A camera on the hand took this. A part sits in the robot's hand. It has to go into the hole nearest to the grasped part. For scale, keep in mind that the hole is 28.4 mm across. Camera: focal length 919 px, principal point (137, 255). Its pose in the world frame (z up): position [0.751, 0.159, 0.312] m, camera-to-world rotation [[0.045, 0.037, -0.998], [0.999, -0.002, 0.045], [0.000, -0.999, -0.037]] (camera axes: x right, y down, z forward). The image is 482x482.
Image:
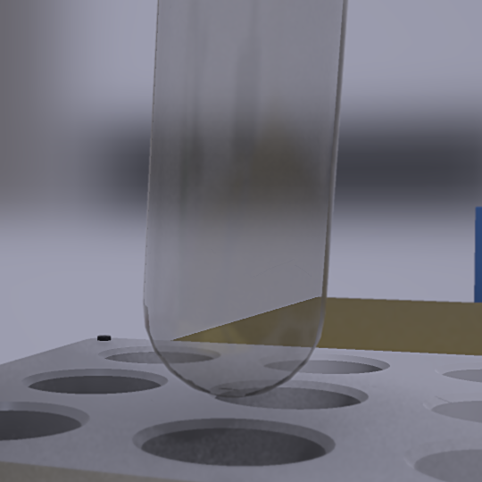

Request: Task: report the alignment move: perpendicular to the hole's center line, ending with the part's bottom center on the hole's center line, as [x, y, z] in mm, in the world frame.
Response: [-0.4, 0.8, 0.0]

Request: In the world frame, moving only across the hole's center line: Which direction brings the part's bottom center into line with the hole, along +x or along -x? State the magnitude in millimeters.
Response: -x, 0.4 mm
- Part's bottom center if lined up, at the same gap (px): (232, 392)
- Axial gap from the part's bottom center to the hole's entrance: 7.4 mm
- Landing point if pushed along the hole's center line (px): (227, 440)
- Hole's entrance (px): (232, 439)

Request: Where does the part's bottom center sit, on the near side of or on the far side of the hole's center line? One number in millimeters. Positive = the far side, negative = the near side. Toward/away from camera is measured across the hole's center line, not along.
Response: -0.5
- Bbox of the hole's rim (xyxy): [141, 419, 326, 463]

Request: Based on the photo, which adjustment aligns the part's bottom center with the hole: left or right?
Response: Right

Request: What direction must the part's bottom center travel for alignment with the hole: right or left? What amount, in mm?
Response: Right, 0.8 mm

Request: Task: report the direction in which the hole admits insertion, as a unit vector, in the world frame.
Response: [0.00, 0.00, -1.00]
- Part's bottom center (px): (227, 393)
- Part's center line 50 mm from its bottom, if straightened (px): (229, 66)
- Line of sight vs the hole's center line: 77°

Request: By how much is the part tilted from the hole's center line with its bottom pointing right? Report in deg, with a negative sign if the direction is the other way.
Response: -3

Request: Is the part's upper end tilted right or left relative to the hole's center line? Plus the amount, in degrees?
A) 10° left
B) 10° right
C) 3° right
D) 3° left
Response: C

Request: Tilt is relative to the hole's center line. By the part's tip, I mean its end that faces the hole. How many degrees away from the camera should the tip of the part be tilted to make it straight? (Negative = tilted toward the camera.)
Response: -4°

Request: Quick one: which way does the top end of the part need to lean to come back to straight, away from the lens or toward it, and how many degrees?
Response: Away from the lens, 4°

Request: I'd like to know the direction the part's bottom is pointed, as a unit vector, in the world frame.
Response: [-0.08, -0.04, -1.00]
